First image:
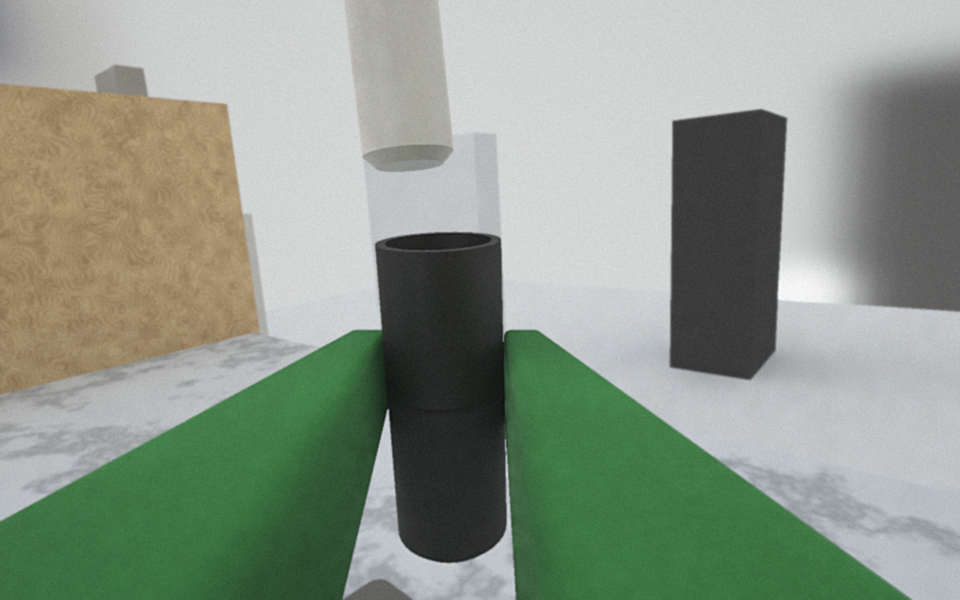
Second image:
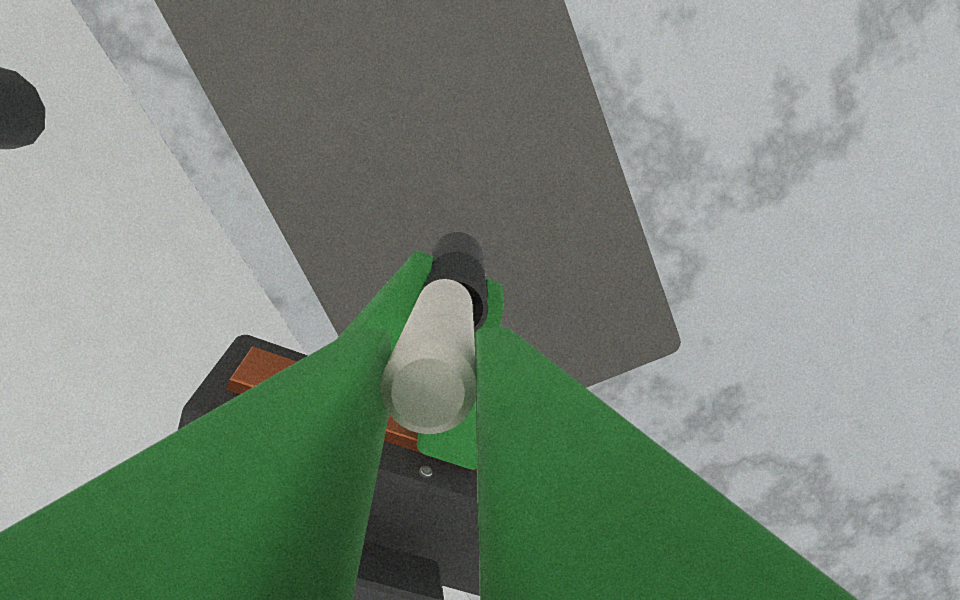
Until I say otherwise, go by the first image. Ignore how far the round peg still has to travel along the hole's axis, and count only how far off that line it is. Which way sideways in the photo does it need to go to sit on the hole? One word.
right
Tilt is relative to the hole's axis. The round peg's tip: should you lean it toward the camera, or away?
away
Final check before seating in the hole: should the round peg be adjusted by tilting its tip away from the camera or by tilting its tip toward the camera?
It should be adjusted by tilting its tip 10° away from the camera.
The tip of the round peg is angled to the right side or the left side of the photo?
It is angled to the right side.
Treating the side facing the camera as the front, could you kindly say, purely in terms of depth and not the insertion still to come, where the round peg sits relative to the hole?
Behind it
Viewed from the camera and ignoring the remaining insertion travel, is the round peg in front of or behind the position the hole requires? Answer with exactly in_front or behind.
behind
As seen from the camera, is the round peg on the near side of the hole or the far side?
far
